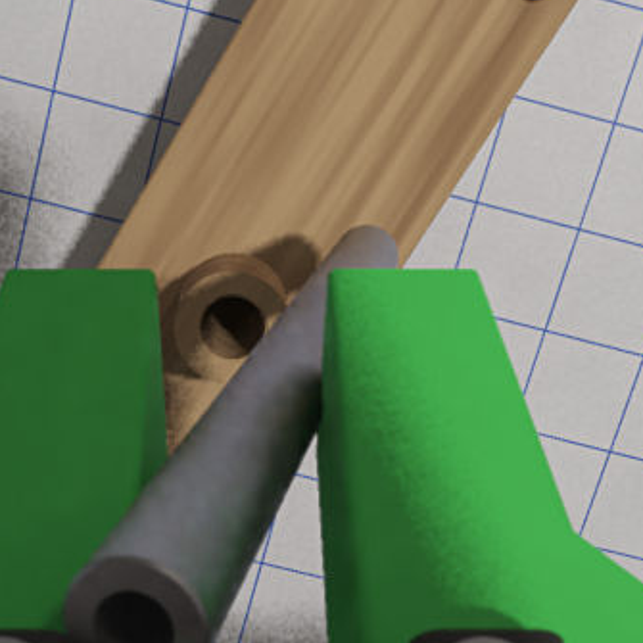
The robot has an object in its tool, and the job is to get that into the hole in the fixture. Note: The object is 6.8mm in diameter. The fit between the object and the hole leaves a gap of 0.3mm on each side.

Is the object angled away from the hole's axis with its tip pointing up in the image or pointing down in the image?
Up

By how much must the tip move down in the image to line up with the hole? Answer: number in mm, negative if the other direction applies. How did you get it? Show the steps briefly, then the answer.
Tip at [366, 256], hole at [232, 328]
Gap along the axis ≈ 7.6 mm
Pushed straight in, it lands at [359, 245]
Its miss has a component of 83.7 px up in the image
Scale that way ≈ 8.72 px/mm
Offset = 83.7 / 8.72 = 9.6 mm
So: 9.6

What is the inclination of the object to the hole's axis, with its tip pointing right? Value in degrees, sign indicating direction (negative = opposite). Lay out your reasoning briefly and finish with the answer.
Tip at [366, 256]
50 mm back along its center line: [270, 410]
If it were straight, that would be at [444, 389]
The difference has a component of 171.6 px left
At about 15.25 px/mm, that's 171.6 / 15.25 = 11.3 mm
Its back end leans asin(11.3 / 50) = 13° that way, so its tip points right
So: 13

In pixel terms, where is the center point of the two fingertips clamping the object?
[241, 370]

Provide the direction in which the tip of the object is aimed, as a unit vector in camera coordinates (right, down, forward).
[0.23, -0.29, 0.93]

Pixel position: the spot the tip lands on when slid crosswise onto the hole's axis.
[231, 345]
